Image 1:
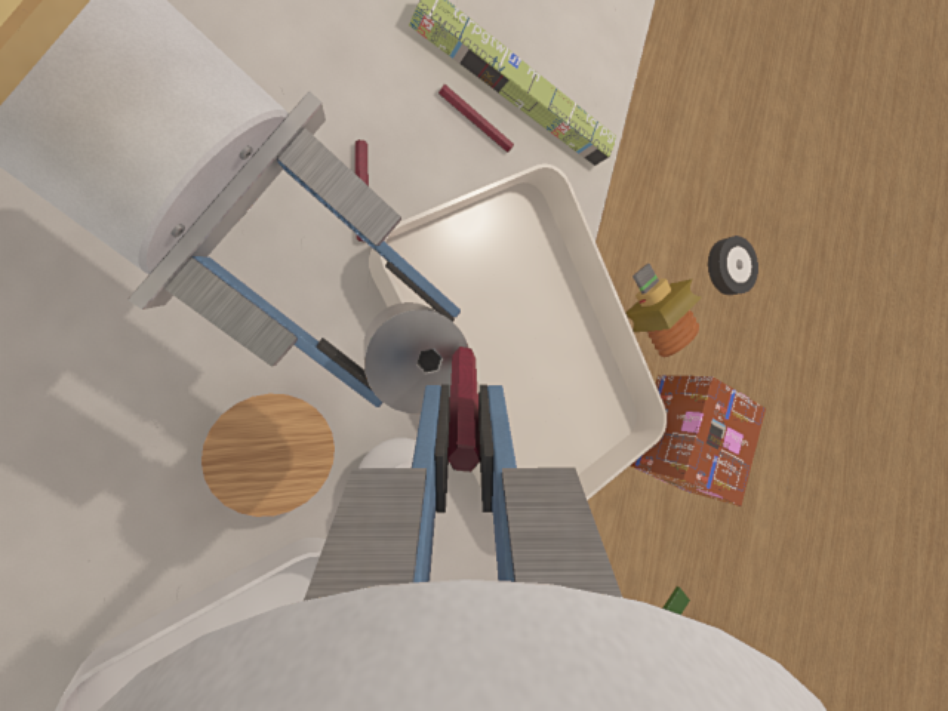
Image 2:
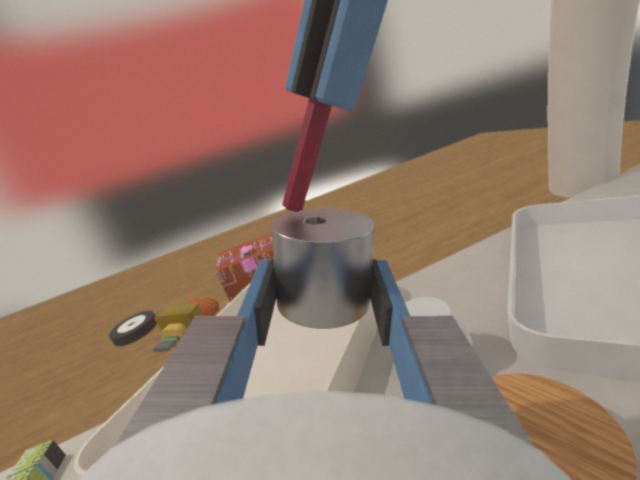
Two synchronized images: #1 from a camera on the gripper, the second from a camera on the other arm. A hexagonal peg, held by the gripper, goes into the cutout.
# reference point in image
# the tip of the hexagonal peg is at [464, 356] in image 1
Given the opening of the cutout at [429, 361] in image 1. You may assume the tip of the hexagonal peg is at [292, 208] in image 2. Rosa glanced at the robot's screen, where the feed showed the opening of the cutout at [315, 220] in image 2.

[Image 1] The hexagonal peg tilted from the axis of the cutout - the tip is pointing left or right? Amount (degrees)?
Right, 12°
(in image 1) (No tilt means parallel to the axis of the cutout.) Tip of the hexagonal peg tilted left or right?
Right
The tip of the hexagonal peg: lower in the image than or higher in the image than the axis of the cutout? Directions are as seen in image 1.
Higher
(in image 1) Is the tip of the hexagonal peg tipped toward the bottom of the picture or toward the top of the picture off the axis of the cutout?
Up
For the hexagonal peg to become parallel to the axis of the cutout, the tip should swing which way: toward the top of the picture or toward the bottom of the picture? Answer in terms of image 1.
Down
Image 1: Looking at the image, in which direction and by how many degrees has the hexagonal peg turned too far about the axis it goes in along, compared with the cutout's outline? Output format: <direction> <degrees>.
clockwise 17
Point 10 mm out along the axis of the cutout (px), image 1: [433, 366]
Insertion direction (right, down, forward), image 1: [-0.24, -0.19, 0.95]
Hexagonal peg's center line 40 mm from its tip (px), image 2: [319, 108]
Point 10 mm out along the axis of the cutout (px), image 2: [315, 195]
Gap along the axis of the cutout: 3 mm
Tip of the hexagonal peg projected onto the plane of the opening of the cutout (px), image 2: [292, 214]
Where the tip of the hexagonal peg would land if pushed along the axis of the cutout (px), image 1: [462, 354]
